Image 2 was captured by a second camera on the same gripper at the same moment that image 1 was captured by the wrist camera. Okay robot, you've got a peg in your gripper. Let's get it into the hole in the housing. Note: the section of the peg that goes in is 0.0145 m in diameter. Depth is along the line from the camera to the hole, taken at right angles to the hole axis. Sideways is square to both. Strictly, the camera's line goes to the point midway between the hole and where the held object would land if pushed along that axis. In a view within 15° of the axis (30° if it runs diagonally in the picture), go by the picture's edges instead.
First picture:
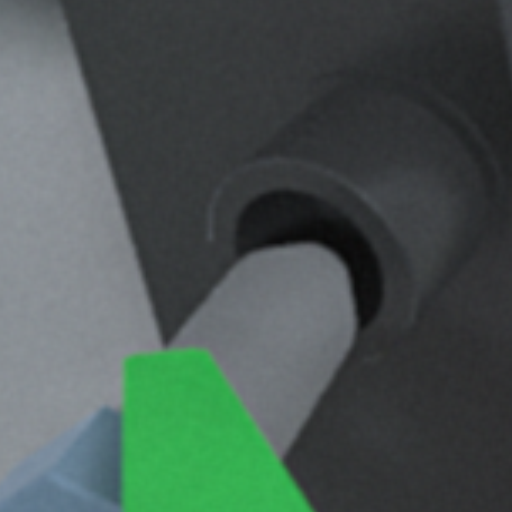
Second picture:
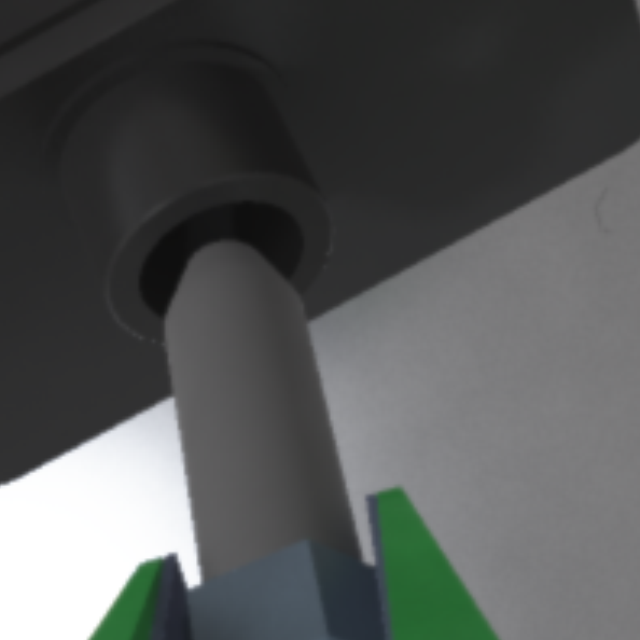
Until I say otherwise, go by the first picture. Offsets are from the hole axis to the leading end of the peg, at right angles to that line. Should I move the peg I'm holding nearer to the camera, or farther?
I should move it farther.
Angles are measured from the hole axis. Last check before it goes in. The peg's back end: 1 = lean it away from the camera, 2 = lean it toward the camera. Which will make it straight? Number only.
1
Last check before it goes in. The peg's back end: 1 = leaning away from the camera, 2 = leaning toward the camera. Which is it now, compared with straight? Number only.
2
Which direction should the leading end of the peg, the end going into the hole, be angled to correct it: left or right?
right
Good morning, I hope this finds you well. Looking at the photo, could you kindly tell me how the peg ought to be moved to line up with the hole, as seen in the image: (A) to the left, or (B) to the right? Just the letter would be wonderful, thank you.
A
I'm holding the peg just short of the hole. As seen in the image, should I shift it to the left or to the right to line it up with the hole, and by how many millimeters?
To the left, 1.4 mm
